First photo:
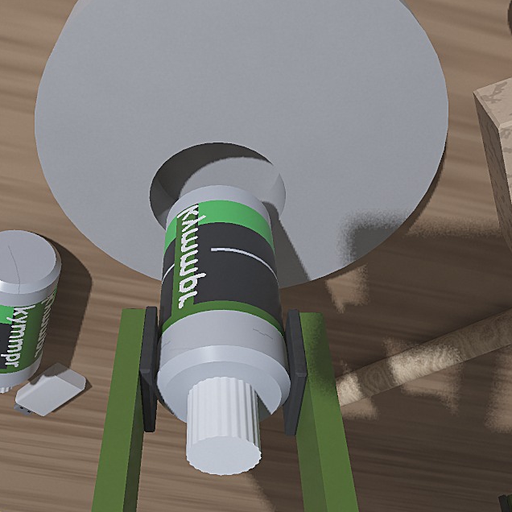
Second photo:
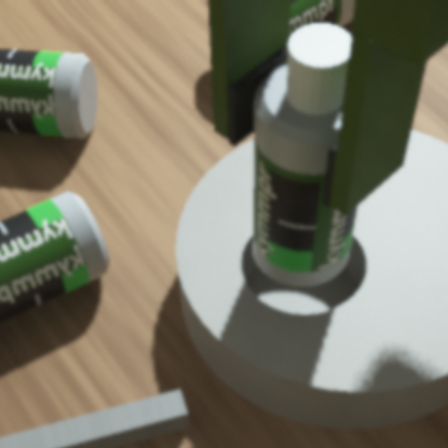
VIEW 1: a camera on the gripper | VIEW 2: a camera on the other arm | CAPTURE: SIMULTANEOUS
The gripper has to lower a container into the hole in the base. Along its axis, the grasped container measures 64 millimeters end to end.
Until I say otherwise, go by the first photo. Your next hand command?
It's lined up and straight, so guide it straight in.
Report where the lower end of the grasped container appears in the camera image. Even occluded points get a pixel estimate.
[218, 221]
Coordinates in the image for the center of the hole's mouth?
[217, 199]
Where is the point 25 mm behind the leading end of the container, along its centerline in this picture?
[219, 292]
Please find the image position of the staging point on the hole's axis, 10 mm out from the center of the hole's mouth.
[217, 224]
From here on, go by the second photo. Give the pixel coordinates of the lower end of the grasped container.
[300, 252]
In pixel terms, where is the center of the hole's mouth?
[303, 262]
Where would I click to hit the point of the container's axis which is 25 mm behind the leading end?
[307, 186]
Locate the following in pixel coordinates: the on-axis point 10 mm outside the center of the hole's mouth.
[306, 238]
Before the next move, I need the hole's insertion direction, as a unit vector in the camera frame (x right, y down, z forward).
[0.03, 0.47, 0.88]
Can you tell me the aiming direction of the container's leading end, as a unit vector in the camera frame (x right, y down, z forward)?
[0.03, 0.46, 0.89]
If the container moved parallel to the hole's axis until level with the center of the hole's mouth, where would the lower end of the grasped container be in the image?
[299, 267]
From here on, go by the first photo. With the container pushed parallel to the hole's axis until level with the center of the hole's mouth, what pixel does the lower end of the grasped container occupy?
[217, 206]
